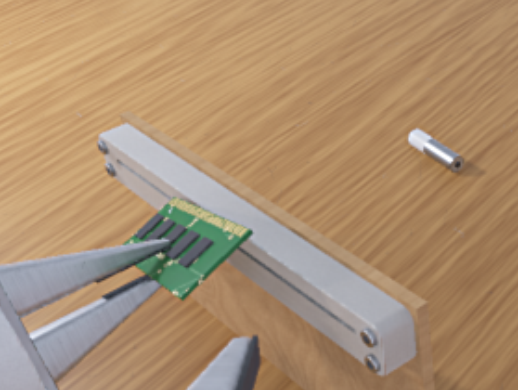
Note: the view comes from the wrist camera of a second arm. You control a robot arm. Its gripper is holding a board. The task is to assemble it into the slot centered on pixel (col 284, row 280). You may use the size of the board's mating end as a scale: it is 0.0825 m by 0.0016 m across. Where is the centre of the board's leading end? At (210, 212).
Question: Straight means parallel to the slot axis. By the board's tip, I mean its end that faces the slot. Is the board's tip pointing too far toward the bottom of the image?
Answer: No
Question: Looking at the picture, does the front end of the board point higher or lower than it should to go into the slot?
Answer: higher
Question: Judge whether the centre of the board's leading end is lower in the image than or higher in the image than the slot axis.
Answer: Higher
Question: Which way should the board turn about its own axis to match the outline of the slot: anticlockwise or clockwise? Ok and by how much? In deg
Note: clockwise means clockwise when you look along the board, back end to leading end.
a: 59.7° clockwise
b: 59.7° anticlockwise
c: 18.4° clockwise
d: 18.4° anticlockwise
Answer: c
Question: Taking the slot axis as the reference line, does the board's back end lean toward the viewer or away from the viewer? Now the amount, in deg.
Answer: 12.6° away
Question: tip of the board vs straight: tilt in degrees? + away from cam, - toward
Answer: -12.6°
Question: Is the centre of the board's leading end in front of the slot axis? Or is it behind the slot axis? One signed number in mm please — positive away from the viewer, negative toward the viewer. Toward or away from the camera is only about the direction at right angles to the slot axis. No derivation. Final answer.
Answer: 15
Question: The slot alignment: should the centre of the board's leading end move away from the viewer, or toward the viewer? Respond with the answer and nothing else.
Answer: Toward
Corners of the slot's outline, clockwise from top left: (223, 235), (352, 327), (353, 332), (225, 240)
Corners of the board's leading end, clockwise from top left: (176, 196), (248, 228), (251, 231), (178, 199)
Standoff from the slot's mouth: 7 mm
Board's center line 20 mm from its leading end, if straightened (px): (162, 235)
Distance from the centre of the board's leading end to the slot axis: 36 mm
